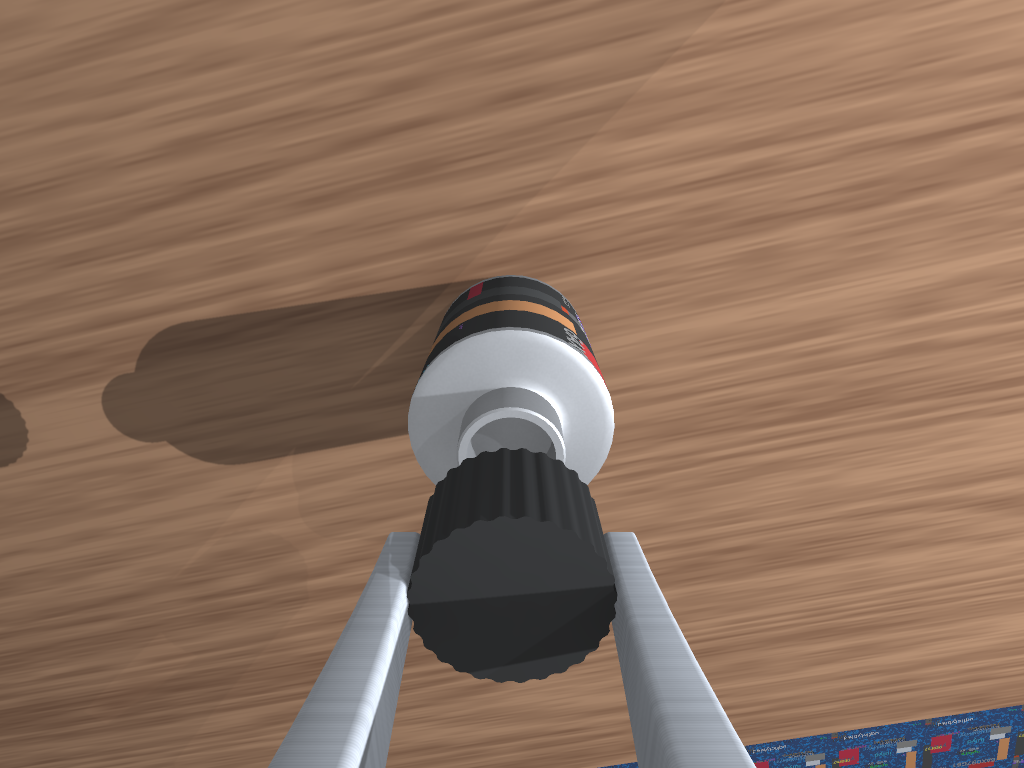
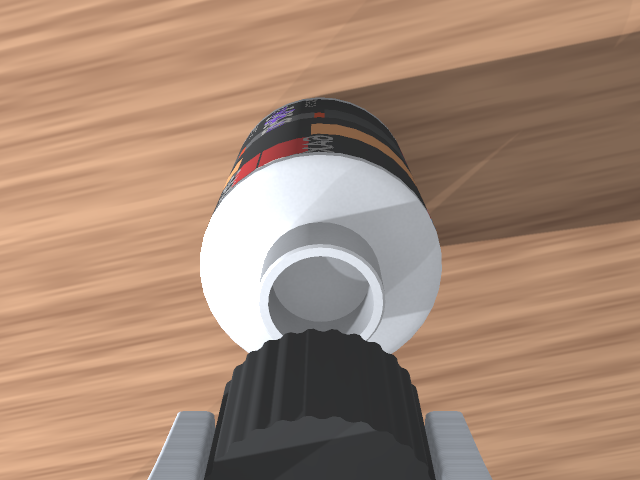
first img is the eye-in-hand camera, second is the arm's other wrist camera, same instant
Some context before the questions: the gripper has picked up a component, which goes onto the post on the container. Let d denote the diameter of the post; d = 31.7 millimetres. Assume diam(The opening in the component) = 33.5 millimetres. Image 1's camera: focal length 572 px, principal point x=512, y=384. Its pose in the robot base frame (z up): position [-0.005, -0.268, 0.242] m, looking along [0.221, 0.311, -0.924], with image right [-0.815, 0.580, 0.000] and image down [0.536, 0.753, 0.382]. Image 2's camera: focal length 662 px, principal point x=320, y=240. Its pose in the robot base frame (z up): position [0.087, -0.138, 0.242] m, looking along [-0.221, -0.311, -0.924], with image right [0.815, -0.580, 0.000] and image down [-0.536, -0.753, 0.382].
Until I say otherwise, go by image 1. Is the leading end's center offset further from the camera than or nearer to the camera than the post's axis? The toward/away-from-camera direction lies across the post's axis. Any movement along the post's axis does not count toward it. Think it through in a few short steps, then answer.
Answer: Image 1: leading end at x=511, y=524, post at x=511, y=458
Image 2: leading end at x=320, y=414, post at x=321, y=304
Let g be the gap along the axis, d the offset away from image 1's camera, and s the offset to the right in image 1
s ≈ 0.1 mm
In image 1 it looks 14.8 mm out along the axis: 0.5 g + 0.87 d = 14.8
In image 2 it looks 21.3 mm out along the axis: 0.47 g - 0.88 d = 21.3
Solving: g = 37.2 mm, d = -4.4 mm
Answer: nearer
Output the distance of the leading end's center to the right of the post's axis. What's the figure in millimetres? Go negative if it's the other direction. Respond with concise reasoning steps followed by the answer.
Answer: Leading end at x=511, y=524, post at x=511, y=458
Gap along the axis ≈ 37.3 mm
Pushed straight on, it lands at x=511, y=444
Its miss has a component of 0.5 px to the right
Scale that way ≈ 3.49 px/mm
Offset = 0.5 / 3.49 = 0.1 mm
Answer: 0.1
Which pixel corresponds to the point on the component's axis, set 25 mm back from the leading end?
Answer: x=512, y=605
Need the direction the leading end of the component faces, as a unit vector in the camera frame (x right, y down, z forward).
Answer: [-0.01, -0.37, 0.93]
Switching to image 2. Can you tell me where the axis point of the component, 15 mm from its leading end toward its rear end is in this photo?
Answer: x=320, y=468
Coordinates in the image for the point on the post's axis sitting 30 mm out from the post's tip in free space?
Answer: x=321, y=374
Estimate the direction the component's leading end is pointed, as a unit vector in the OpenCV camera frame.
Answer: [0.01, -0.40, 0.92]
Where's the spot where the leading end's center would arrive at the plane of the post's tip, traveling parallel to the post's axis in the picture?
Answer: x=320, y=320
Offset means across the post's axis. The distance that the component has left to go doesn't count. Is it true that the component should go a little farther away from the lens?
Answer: No
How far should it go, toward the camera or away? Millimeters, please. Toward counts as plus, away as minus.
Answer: +4.3 mm
